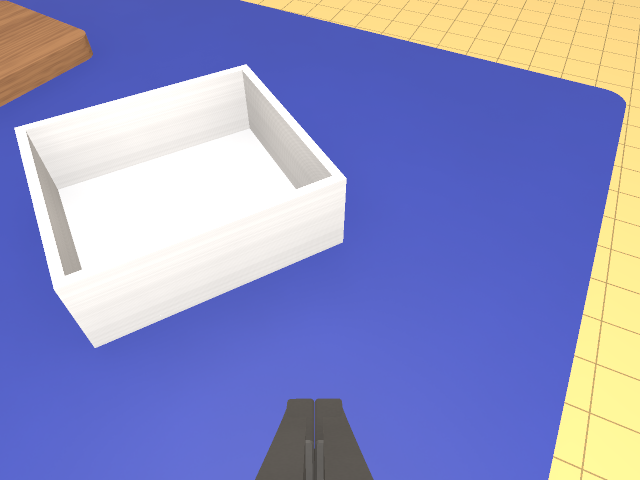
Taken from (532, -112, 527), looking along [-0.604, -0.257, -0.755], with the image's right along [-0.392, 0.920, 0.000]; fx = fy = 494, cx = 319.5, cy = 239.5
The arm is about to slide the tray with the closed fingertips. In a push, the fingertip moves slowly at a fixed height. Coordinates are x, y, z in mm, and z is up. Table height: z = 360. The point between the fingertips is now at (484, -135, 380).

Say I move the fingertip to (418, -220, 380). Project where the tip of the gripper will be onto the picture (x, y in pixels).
(191, 205)

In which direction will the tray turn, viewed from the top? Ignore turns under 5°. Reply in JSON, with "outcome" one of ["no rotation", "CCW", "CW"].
{"outcome": "no rotation"}

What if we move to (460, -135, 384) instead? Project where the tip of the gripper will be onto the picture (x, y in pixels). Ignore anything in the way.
(343, 358)

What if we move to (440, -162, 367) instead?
(294, 309)
